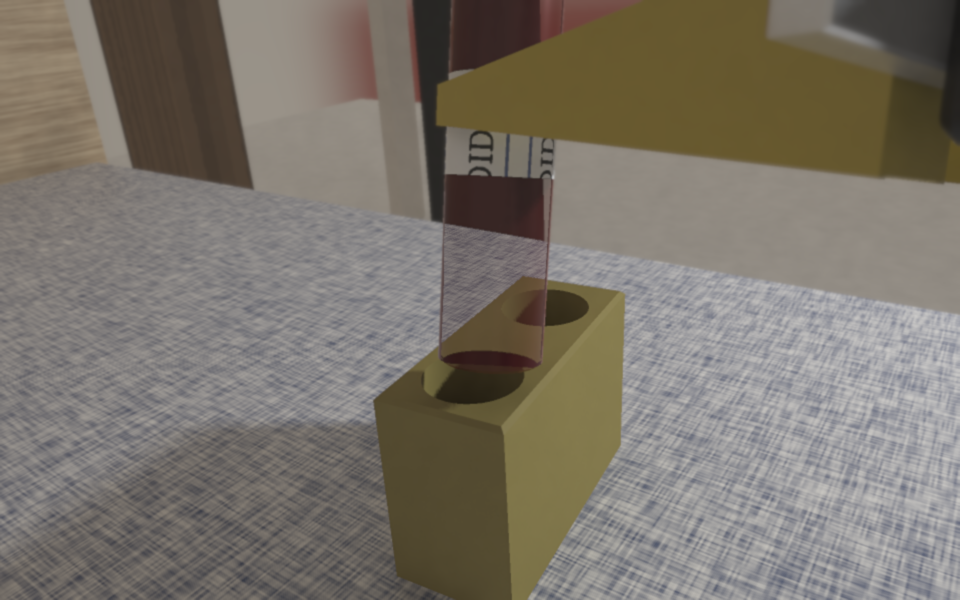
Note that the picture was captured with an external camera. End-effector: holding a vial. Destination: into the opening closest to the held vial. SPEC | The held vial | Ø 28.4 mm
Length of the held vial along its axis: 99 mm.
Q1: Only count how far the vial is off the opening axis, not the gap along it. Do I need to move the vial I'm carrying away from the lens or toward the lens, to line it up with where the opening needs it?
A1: I need to move it away from the lens.

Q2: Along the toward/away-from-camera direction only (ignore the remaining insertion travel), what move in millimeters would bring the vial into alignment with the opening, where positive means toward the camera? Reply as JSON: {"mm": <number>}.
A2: {"mm": -9.5}

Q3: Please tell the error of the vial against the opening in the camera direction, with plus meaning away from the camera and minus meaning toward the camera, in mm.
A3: -9.5 mm

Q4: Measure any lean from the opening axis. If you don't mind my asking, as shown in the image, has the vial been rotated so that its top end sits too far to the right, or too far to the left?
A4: Its top end sits 6° too far to the right.

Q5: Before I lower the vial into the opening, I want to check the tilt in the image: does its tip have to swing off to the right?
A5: Yes

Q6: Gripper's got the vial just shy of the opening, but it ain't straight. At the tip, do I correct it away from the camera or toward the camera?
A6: Away

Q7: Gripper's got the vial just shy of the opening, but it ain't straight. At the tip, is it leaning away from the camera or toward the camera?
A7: Toward

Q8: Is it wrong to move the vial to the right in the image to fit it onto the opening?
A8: Yes
